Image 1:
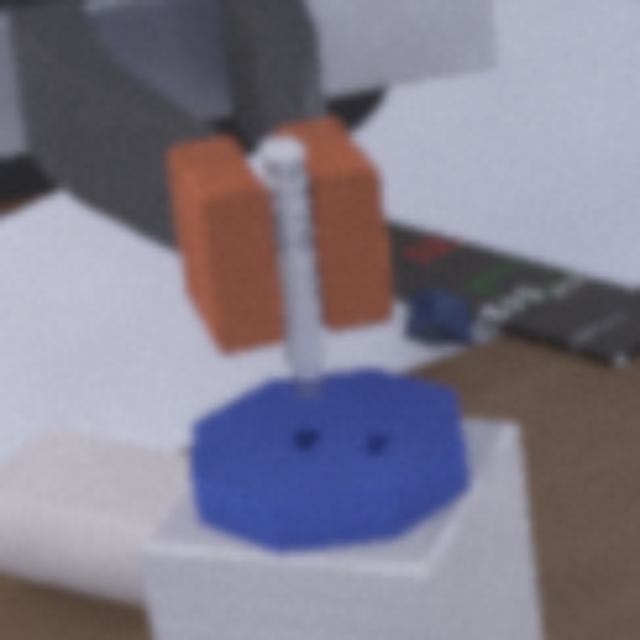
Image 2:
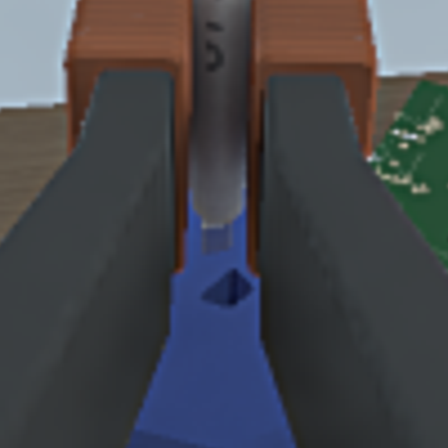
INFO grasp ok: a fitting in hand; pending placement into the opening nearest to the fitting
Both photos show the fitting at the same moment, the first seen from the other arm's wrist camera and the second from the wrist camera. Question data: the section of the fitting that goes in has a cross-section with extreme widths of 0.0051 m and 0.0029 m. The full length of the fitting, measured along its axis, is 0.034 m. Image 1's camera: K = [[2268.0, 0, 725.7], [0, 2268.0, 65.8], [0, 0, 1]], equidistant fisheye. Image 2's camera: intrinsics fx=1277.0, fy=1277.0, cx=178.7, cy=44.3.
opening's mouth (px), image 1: (303, 439)
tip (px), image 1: (308, 392)
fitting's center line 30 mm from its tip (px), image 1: (284, 178)
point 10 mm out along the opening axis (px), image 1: (293, 371)
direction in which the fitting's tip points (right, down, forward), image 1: [0.03, 0.94, 0.33]
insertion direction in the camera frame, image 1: [0.06, 0.94, 0.32]
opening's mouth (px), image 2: (229, 290)
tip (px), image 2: (216, 238)
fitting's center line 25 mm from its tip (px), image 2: (221, 14)
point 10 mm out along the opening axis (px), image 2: (234, 212)
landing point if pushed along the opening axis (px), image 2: (214, 289)
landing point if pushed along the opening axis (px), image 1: (314, 437)
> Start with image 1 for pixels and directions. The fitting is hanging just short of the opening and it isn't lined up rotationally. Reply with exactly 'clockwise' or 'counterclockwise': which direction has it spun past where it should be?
counterclockwise
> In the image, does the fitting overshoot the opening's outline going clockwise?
No.
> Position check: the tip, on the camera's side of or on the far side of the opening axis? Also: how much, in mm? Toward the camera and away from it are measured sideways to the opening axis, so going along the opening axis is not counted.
0 mm
